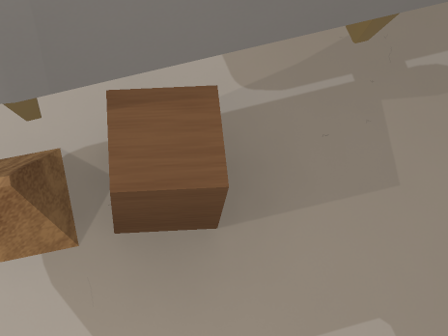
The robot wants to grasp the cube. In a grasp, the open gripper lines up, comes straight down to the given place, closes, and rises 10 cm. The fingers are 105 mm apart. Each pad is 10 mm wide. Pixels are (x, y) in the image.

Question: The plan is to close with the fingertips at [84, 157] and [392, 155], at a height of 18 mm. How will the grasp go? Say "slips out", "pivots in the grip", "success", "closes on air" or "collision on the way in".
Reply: success
